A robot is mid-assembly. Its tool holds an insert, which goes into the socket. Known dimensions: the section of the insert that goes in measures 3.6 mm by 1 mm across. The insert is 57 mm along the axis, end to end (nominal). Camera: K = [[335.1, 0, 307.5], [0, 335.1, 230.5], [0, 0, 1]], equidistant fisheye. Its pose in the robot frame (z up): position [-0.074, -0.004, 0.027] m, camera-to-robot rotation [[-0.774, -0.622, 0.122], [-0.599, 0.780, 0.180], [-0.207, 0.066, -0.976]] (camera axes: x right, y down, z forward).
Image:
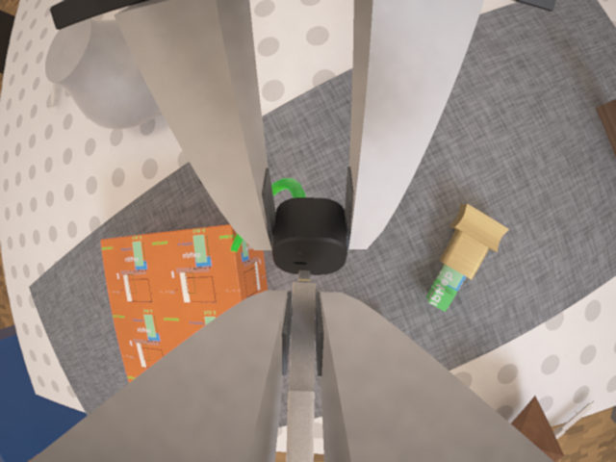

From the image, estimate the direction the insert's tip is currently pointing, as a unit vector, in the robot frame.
[0.56, -0.55, -0.62]
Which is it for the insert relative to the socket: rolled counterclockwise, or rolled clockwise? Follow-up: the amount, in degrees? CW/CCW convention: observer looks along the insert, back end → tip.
Hard to tell from this view: somewhere between 22.0° clockwise and 17.0° counterclockwise. I'd look again from closer, or from another side.
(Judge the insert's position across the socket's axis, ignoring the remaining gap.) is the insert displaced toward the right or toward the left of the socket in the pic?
toward the right
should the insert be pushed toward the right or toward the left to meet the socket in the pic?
toward the left
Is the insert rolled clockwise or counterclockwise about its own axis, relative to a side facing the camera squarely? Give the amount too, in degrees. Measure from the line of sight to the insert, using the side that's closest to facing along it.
Hard to tell from this view: probably between 22.0° clockwise and 18.0° counterclockwise. A closer look or another angle would help.
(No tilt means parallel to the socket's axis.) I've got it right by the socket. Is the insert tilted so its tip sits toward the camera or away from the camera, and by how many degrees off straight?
Tip toward the camera, 2.1°
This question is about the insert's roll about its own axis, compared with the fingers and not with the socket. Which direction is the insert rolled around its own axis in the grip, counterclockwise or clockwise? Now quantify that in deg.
Hard to tell from this view: somewhere between 36.0° clockwise and 3.0° counterclockwise. A closer look or another angle would help.
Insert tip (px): (304, 271)
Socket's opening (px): (300, 263)
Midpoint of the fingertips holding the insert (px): (303, 309)
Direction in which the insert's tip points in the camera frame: [0.02, -0.82, 0.57]
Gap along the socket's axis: 2.9 mm
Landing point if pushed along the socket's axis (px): (304, 263)
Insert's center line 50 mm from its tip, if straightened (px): (300, 439)
